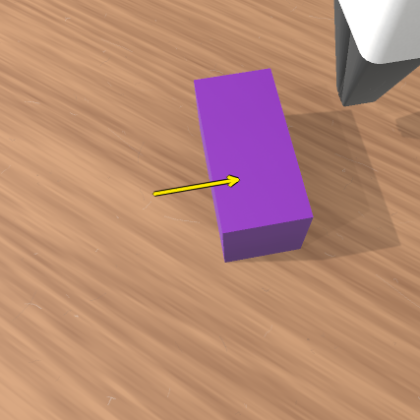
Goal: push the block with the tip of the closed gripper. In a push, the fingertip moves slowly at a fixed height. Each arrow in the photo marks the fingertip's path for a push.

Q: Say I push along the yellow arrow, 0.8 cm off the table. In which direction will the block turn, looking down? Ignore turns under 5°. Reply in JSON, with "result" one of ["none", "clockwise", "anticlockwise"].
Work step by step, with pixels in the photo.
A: The push goes from (154, 193) to (237, 179).
In the photo, it goes mostly right.
The center of mass is at (247, 165). Projected to the push's height, it's at (247, 177).
The push's line passes through the center of mass.
Pushing right, through the center of mass, slides it with almost no turn.
Answer: {"result": "none"}
